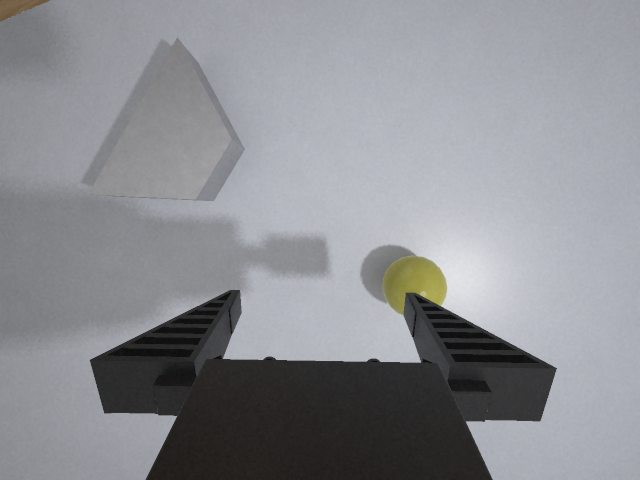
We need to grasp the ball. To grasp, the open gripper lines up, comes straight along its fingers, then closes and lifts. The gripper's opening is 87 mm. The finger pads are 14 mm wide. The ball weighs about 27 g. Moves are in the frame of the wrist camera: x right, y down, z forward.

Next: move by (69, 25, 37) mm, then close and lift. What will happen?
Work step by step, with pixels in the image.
Open fingertips: (361, 329) and (497, 331)
Their height above the table: 46 mm
Way in: clear.
Between the pads: nothing. They close 10 mm short of it.
Answer: The fingers miss it, and close on air.
